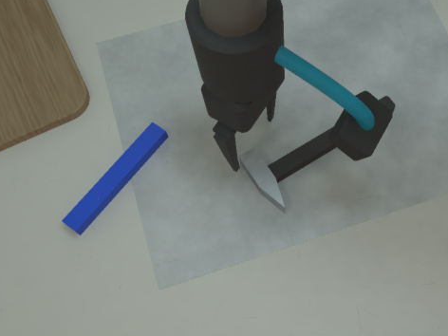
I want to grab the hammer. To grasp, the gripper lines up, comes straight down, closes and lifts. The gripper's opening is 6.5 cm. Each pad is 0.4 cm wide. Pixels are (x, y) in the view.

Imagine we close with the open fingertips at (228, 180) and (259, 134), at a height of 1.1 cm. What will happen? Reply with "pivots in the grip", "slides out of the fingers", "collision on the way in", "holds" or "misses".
slides out of the fingers
